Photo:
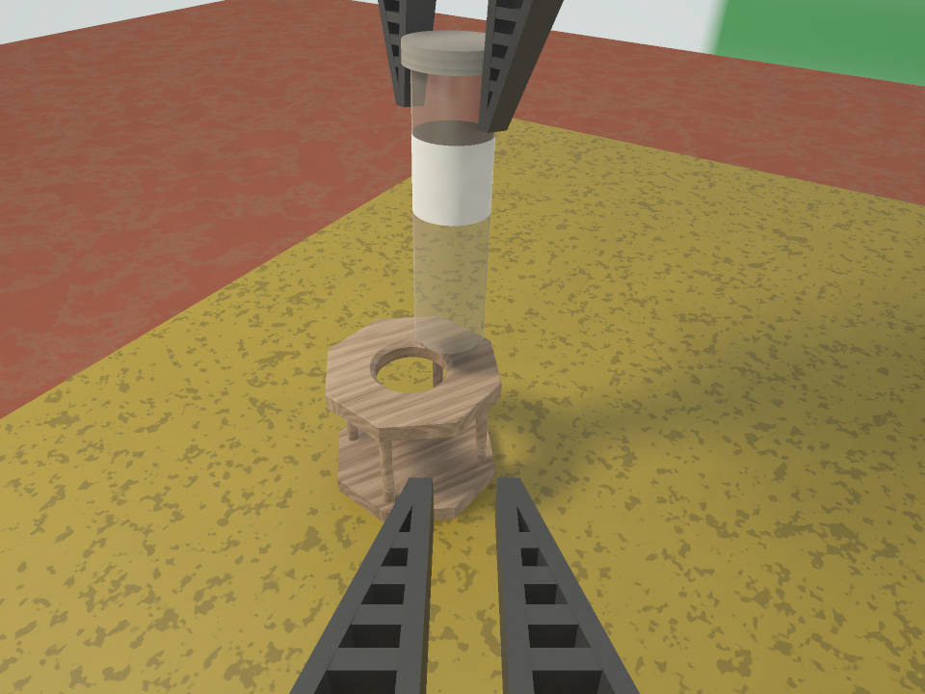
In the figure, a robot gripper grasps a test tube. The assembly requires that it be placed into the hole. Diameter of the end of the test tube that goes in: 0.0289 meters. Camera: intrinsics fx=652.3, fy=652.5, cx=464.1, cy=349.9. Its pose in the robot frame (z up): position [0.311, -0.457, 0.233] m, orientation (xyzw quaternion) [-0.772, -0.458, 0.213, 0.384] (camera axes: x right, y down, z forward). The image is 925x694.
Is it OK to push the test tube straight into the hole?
Not yet. Tilt the test tube's back end 2° closer to the camera, pivoting on its lower end. Shift the test tube 16.1 mm left and 5.9 mm closer to the camera. Then slide it straight in.

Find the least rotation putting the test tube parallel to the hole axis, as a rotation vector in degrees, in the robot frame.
[2, 2, 0]

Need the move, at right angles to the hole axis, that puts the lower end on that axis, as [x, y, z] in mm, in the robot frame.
[-1.8, -17.0, 0.0]

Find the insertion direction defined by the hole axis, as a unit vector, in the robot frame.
[0.00, 0.00, -1.00]

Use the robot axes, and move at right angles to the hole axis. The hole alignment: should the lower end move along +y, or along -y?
-y
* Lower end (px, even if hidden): [449, 335]
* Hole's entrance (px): [411, 365]
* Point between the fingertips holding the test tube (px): [449, 117]
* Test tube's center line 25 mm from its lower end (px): [450, 283]
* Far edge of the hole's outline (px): [411, 343]
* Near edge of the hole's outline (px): [410, 389]
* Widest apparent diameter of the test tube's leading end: 62 px
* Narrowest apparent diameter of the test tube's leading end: 35 px
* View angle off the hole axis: 51°
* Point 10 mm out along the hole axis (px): [410, 346]
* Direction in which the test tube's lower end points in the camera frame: [-0.03, 0.82, 0.58]
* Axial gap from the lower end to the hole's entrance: 11.0 mm
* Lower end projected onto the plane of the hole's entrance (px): [448, 356]
